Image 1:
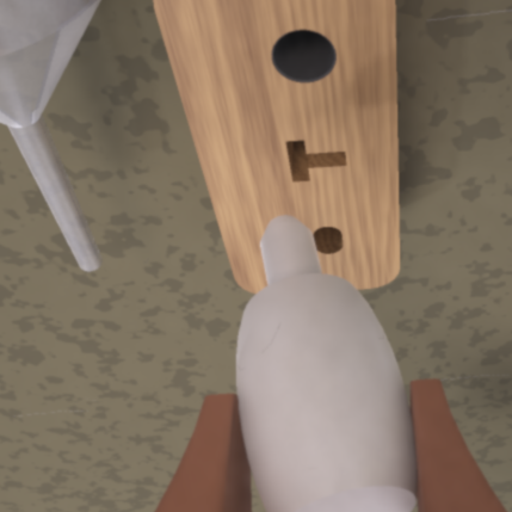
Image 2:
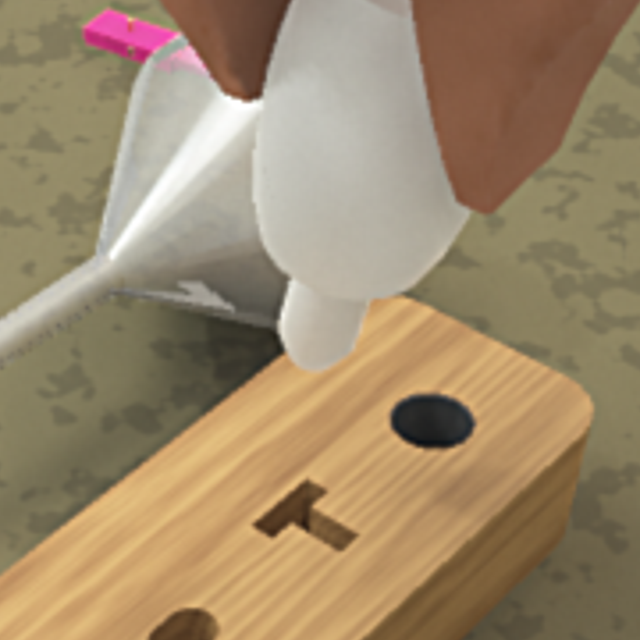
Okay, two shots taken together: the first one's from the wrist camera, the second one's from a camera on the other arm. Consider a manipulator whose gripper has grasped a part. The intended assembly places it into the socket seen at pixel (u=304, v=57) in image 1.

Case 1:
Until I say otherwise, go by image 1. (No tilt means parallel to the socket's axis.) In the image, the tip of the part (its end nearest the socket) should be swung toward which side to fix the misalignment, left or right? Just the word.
right

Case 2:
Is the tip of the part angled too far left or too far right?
Too far left

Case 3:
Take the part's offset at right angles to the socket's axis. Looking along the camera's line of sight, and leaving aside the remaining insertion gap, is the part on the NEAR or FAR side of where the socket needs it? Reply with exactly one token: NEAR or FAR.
FAR

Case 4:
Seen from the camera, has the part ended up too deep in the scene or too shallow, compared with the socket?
Too deep

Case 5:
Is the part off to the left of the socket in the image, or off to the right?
It's off to the left.

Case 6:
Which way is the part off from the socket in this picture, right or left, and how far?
Left, 3.6 mm

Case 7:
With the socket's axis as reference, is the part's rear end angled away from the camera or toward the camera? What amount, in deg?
Toward, 1.2 degrees

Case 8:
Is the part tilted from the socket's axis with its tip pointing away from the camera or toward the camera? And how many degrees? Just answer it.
Away, 1.2 degrees

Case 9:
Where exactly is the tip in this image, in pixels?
(283, 226)

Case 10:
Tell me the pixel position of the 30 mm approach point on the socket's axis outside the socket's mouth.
(304, 176)

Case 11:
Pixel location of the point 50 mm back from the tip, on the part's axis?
(338, 472)

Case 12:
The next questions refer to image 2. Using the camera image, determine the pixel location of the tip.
(311, 353)

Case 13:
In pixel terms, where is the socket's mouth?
(432, 420)

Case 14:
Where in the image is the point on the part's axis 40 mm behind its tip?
(387, 97)

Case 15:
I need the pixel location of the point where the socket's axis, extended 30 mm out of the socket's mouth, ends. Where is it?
(459, 241)

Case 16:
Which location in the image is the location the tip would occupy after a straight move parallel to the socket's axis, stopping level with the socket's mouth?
(300, 480)

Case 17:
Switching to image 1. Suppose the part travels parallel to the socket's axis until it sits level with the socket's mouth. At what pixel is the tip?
(284, 144)

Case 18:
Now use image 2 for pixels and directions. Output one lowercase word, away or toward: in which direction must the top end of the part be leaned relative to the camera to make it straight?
away

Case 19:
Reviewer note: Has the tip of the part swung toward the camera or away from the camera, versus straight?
The tip has swung 5.5° away from the camera.

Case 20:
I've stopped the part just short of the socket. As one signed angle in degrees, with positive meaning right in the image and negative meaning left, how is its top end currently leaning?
8.5°
